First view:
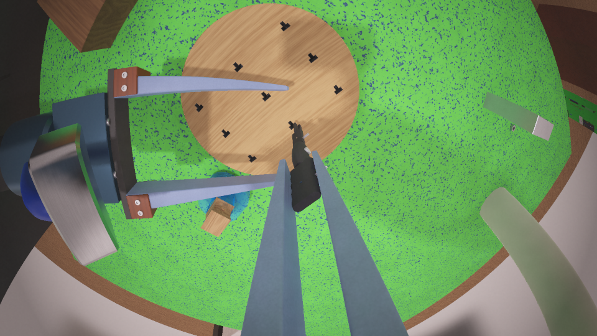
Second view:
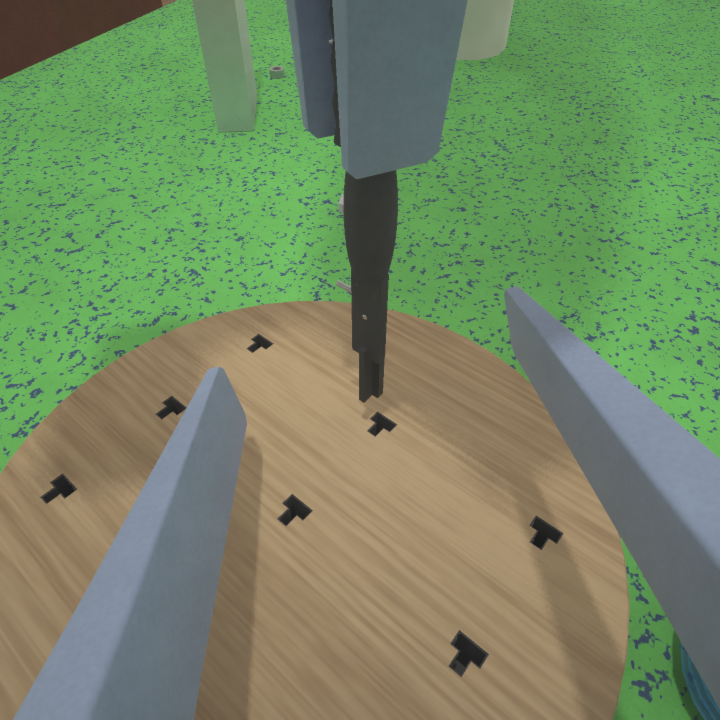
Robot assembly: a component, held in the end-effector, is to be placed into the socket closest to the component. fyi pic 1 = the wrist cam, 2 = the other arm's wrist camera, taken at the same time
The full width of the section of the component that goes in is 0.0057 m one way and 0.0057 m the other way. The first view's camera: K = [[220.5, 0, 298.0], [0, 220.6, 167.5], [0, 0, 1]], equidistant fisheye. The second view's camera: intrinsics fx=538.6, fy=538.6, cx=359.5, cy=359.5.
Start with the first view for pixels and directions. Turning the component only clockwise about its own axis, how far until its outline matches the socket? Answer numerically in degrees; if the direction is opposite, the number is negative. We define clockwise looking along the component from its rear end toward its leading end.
+1.9

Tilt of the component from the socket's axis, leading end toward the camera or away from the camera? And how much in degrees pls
0.0°

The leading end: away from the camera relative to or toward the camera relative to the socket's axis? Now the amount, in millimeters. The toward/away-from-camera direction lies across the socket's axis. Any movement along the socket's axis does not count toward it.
Toward, 2 mm

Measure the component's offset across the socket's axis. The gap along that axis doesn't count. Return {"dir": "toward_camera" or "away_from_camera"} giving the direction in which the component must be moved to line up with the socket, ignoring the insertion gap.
{"dir": "away_from_camera"}
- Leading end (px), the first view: (296, 125)
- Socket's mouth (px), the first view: (291, 124)
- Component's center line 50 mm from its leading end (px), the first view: (300, 152)
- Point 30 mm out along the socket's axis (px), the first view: (292, 138)
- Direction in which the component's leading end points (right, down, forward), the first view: [-0.06, -0.51, 0.86]
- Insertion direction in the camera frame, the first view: [-0.06, -0.51, 0.86]
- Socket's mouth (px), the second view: (379, 425)
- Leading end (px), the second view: (367, 395)
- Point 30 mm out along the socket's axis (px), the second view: (382, 349)
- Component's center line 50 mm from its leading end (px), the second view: (370, 234)
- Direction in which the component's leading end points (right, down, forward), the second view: [0.00, 0.69, 0.73]
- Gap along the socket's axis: 10 mm
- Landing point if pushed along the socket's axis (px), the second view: (367, 417)
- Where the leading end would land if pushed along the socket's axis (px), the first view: (295, 121)

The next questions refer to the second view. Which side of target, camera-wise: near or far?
Far.
